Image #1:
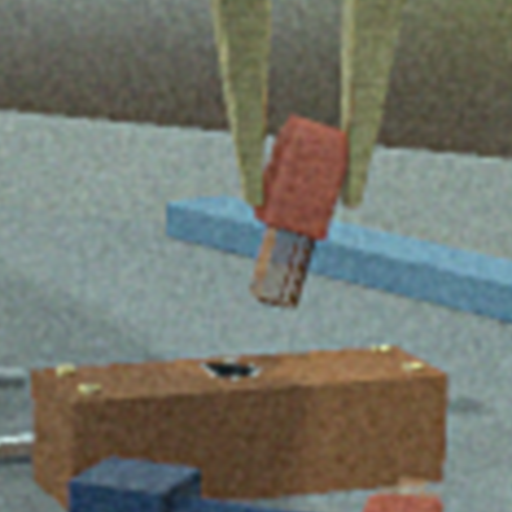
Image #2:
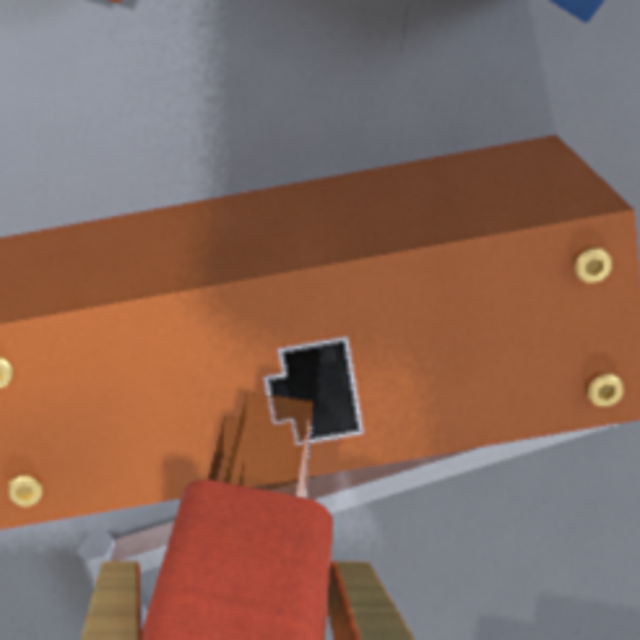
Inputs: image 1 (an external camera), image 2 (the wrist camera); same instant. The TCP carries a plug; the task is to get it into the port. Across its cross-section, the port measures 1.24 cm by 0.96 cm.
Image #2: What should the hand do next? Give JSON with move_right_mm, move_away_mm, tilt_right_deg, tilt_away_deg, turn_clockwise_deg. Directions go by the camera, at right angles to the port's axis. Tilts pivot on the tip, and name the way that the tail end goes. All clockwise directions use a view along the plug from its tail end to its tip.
{"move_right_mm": 6.1, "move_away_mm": 5.8, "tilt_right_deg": 16, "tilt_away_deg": 1, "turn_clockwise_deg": -11}
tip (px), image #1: (268, 301)
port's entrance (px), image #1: (227, 370)
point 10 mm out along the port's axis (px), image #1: (228, 322)
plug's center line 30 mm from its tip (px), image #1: (309, 157)
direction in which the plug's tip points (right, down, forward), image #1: [-0.28, 0.95, 0.16]
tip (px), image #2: (277, 442)
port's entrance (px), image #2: (321, 391)
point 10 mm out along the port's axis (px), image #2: (337, 445)
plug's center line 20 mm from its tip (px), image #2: (247, 592)
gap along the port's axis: 15 mm
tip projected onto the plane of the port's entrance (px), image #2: (258, 361)
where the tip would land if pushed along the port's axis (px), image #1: (267, 374)
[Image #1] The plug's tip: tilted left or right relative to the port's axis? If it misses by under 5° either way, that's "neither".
left
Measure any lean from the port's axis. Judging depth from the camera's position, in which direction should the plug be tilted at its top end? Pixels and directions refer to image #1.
Toward the camera's position
